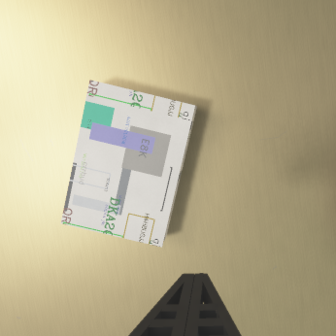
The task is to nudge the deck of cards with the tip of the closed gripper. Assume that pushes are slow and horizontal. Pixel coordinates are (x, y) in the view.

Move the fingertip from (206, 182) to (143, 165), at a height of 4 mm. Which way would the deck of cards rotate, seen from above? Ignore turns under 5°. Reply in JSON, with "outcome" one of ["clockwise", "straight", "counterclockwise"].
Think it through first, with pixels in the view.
In the view, it goes mostly left.
The center of mass is at (130, 163).
The push's line passes through the center of mass.
Pushing left, through the center of mass, slides it with almost no turn.
Answer: {"outcome": "straight"}
